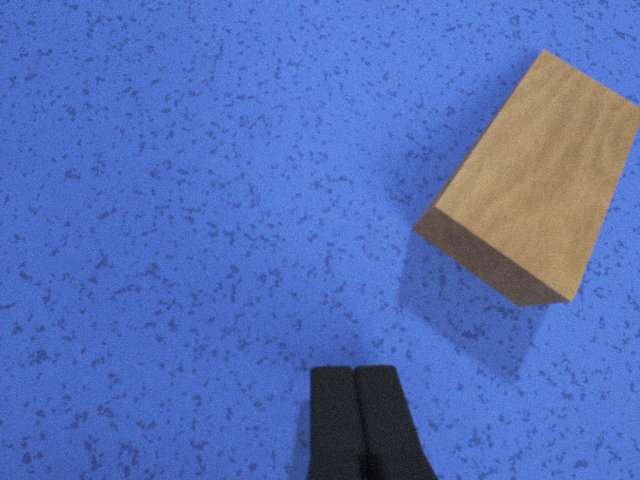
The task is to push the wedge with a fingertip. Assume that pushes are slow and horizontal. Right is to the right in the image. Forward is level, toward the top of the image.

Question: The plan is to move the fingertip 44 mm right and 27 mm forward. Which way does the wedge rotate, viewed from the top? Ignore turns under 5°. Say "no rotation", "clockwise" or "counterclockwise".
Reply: counterclockwise
